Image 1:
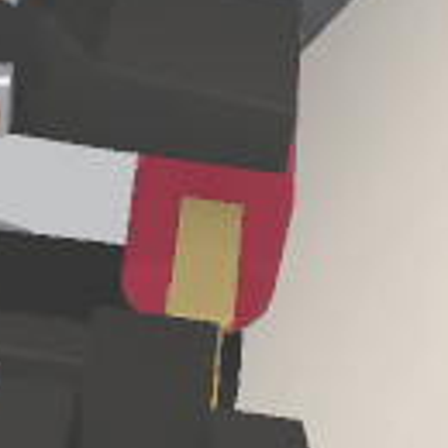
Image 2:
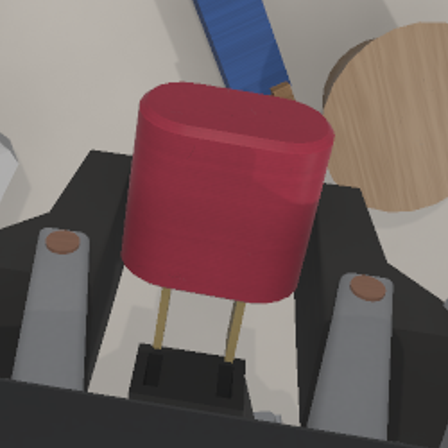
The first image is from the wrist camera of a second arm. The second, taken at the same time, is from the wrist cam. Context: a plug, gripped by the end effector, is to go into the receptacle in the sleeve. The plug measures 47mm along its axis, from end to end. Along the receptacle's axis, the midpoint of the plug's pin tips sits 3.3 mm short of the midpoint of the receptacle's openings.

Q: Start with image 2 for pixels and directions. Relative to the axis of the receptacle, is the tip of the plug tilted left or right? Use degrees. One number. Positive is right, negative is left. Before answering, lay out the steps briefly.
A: Tip at (194, 343)
30 mm back along its center line: (220, 204)
If it were straight, that would be at (213, 203)
The difference has a component of 6.6 px right
At about 6.21 px/mm, that's 6.6 / 6.21 = 1.1 mm
Its rear end leans asin(1.1 / 30) = 2° that way, so its tip points left
Answer: -2
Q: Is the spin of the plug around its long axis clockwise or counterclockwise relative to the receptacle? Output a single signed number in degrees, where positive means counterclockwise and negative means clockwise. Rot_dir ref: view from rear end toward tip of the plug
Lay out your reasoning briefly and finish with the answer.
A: Across its tip, its midline runs from (154, 336) to (233, 351)
Matched to the receptacle, that would run from (154, 336) to (233, 351)
So it's rolled about 0°
Answer: 0
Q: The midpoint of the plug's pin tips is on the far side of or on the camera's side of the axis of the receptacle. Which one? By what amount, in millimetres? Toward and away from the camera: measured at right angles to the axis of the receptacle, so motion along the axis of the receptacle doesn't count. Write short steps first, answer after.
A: Image 2: tip at (194, 343), receptacle at (189, 375)
Image 1: tip at (191, 366), receptacle at (145, 385)
Let g be the gap along the axis, d the offset away from image 2's camera, and s the offset to the right in image 2
s ≈ 0.1 mm
In image 2 it looks 5.3 mm out along the axis: 0.7 g + 0.72 d = 5.3
In image 1 it looks 4.3 mm across the axis (right is positive): 1.0 d + 0.01 s = 4.3
Solving: g = 3.1 mm, d = 4.3 mm
Answer: Far side, 4.3 mm
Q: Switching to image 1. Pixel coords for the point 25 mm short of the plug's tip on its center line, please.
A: (209, 201)
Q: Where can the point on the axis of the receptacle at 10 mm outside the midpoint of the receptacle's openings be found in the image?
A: (155, 314)
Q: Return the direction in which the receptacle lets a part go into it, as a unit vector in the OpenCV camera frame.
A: [-0.14, 0.64, -0.75]
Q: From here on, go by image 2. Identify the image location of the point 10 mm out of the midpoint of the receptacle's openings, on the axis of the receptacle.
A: (195, 331)
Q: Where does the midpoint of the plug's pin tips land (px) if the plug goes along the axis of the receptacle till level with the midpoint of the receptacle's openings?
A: (192, 357)
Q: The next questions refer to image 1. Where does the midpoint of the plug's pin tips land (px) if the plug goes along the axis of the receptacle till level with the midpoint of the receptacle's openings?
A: (189, 390)
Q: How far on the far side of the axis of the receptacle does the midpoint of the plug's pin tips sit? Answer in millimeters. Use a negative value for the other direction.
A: 0.0
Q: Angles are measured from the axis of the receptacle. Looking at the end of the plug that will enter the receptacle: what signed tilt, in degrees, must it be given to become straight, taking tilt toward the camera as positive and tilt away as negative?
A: 2°
